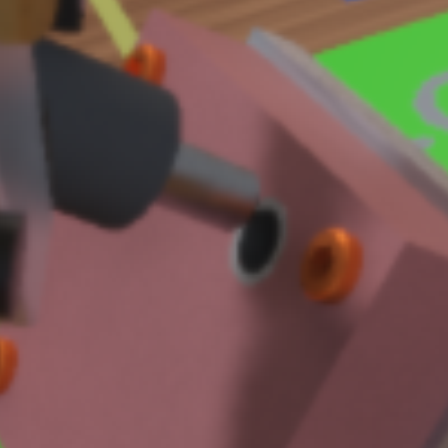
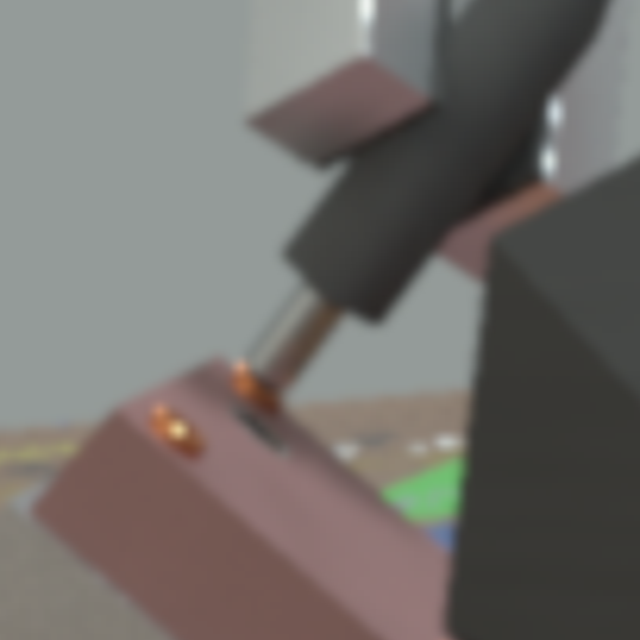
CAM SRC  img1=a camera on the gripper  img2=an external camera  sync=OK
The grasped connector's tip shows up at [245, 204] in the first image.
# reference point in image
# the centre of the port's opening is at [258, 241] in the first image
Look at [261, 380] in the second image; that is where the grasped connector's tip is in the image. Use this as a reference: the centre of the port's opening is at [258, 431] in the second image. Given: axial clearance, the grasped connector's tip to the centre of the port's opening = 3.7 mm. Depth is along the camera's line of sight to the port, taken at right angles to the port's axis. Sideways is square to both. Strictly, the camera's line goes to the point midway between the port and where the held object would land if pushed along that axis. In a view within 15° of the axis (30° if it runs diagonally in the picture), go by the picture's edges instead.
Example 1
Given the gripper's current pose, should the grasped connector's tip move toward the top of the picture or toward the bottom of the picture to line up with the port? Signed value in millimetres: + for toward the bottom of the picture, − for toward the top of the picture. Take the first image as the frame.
2.5
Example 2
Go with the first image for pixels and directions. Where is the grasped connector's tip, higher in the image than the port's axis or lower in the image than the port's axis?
higher
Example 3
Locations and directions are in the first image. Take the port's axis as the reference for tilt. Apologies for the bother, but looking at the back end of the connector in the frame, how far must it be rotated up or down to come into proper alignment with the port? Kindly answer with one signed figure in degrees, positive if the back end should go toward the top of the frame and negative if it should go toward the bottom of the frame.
-3°
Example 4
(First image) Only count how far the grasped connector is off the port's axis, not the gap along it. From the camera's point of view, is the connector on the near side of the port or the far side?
The near side.
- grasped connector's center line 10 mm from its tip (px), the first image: [145, 163]
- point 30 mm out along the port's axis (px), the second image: [461, 189]
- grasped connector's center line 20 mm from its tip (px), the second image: [388, 213]
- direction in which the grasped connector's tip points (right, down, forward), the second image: [-0.60, 0.80, 0.03]
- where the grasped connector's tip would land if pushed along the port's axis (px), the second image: [237, 409]
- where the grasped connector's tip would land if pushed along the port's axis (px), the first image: [281, 216]
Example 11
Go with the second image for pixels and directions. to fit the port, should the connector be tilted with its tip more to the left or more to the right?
left
